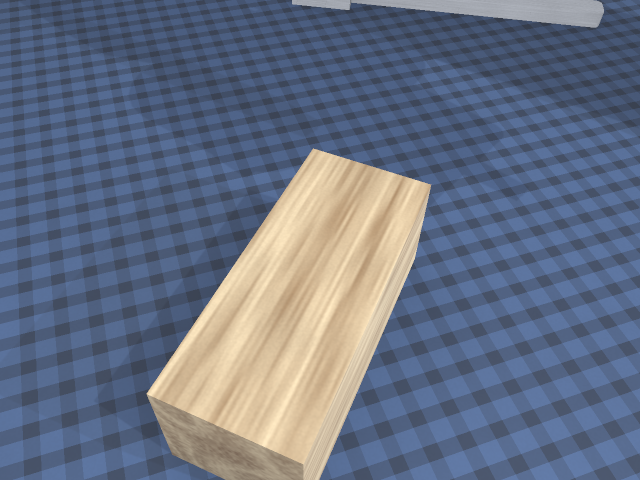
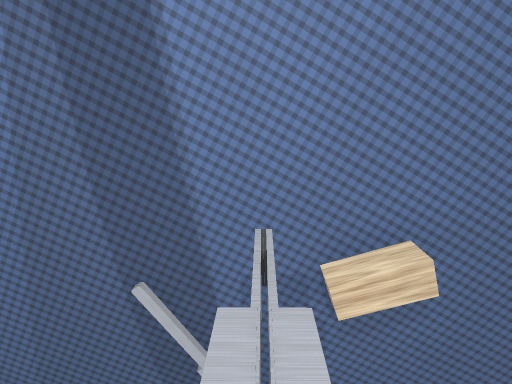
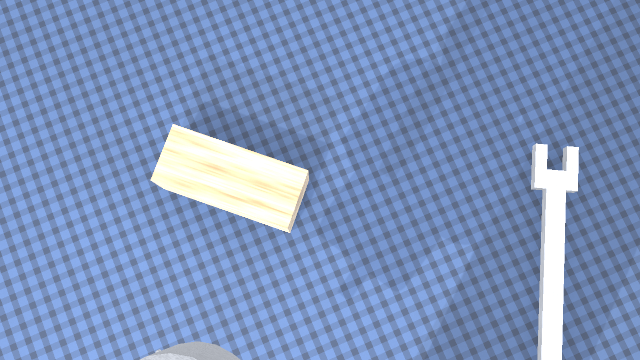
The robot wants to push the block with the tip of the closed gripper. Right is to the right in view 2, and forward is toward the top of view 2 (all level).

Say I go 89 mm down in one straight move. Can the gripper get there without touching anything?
Yes.
